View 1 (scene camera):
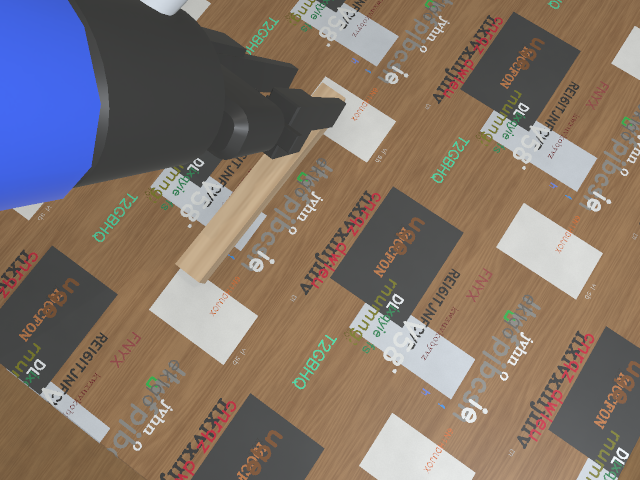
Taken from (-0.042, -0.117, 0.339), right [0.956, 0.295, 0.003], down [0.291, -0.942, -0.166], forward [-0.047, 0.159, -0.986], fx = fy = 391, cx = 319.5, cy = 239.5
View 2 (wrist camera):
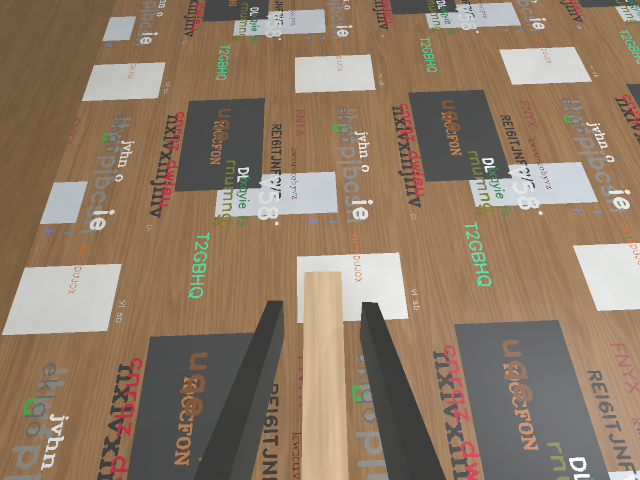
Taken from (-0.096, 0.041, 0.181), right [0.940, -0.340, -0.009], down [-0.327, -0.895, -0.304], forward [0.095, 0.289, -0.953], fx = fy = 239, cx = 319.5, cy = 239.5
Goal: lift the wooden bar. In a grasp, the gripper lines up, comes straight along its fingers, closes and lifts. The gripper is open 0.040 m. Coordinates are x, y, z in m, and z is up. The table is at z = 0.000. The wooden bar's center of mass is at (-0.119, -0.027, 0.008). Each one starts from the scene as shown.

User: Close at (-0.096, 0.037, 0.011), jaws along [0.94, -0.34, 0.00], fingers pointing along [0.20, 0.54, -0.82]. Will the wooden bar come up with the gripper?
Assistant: Yes.

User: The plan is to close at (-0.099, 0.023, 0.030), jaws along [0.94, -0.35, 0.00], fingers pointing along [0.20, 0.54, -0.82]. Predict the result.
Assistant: The fingers miss it, and close on air.

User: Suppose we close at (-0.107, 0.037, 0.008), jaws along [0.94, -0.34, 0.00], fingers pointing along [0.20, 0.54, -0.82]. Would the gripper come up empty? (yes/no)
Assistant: yes

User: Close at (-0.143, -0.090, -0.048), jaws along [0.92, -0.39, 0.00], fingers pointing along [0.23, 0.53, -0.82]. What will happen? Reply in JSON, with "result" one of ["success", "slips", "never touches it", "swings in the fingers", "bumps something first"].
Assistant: {"result": "bumps something first"}

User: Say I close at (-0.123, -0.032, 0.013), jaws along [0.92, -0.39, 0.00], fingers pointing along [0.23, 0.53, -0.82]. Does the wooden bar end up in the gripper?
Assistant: Yes

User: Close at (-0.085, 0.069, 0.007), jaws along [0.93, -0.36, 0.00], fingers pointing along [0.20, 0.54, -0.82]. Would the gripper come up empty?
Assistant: No

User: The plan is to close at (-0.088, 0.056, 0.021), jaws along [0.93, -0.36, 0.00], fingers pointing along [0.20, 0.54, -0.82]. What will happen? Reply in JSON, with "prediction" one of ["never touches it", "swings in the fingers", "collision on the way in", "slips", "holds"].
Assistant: {"prediction": "holds"}

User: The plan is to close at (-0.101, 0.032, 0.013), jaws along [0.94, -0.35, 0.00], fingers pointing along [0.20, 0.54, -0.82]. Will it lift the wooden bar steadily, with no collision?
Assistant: Yes.

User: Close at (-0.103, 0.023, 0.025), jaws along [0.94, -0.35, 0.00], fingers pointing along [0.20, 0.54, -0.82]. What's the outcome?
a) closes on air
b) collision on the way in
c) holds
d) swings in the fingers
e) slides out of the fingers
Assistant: a

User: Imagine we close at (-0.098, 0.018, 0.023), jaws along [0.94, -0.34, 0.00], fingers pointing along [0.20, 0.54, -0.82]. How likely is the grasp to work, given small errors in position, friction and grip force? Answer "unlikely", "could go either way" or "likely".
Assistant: could go either way
